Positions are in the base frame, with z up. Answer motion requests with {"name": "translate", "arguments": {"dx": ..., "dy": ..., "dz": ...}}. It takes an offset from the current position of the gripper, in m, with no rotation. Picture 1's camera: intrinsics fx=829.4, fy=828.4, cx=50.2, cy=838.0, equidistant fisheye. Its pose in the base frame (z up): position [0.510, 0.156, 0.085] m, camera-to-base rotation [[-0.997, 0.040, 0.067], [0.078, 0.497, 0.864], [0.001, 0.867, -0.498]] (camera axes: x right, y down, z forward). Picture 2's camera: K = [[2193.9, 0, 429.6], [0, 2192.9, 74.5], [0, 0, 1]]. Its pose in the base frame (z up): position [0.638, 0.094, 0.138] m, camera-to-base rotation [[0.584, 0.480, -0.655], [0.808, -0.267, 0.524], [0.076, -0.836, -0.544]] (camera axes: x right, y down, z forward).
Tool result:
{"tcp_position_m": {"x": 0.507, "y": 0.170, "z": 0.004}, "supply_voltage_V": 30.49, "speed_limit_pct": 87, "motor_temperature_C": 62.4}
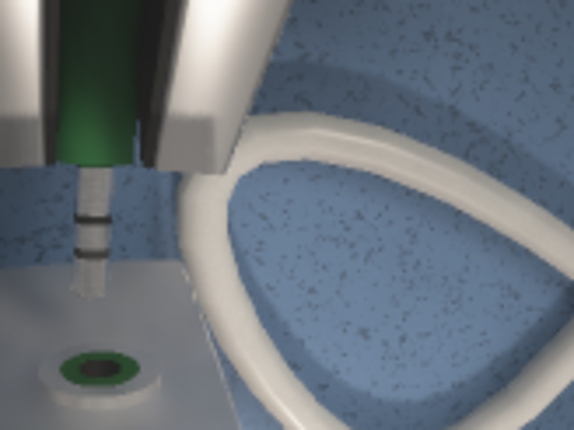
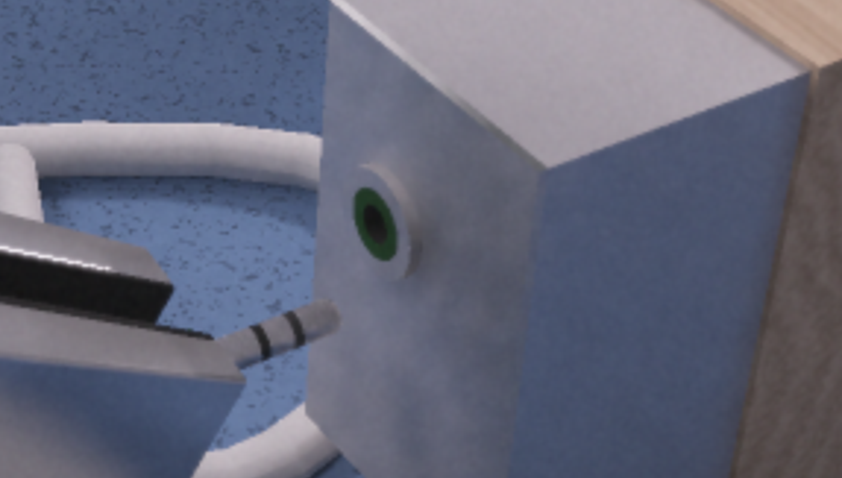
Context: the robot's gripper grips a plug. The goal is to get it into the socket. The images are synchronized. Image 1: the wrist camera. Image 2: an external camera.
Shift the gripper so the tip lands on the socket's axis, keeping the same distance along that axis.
{"name": "translate", "arguments": {"dx": 0.000, "dy": 0.000, "dz": 0.009}}
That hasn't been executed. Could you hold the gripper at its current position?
{"name": "translate", "arguments": {"dx": 0.000, "dy": 0.000, "dz": 0.000}}
